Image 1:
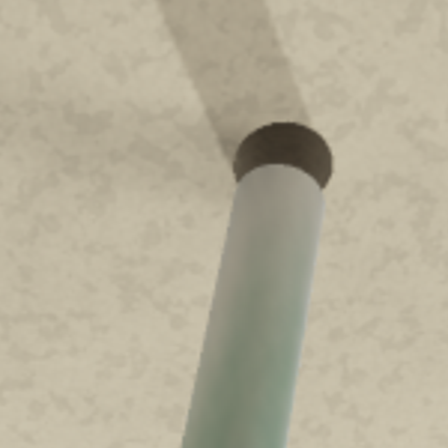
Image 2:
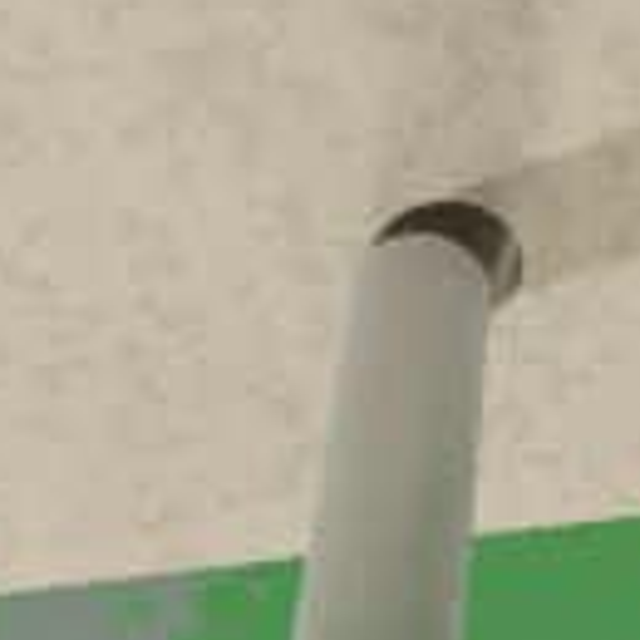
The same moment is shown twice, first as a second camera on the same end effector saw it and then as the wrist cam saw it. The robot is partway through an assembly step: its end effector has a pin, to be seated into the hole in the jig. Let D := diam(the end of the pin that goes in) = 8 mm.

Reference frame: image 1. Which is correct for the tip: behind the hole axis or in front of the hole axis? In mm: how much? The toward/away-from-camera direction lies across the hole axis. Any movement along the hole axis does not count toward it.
behind, 1.4 mm
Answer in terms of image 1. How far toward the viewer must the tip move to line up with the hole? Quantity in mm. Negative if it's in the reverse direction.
1.4
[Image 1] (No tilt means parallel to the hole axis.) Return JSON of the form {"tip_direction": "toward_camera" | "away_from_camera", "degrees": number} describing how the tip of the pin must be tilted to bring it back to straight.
{"tip_direction": "away_from_camera", "degrees": 3}
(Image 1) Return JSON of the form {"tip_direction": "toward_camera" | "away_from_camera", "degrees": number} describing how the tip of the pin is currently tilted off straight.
{"tip_direction": "toward_camera", "degrees": 3}
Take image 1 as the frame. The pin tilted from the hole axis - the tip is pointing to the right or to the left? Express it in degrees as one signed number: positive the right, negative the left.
9
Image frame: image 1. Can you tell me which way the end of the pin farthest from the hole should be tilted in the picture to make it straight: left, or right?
Right
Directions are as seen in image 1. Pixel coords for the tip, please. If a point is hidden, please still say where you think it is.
(280, 195)
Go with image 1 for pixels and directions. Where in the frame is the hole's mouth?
(283, 166)
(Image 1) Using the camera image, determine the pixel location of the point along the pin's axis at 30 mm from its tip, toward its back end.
(236, 432)
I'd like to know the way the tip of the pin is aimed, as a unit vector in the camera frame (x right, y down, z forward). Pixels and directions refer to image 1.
[0.14, -0.75, 0.64]
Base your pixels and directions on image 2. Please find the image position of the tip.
(421, 289)
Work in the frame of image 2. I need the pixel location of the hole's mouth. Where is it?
(446, 264)
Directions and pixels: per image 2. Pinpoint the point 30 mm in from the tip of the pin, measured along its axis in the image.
(384, 587)
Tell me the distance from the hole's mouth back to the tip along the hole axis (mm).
2.5 mm
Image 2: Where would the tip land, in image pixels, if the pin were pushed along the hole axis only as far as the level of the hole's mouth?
(421, 261)
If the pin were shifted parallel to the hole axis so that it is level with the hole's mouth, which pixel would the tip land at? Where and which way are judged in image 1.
(279, 179)
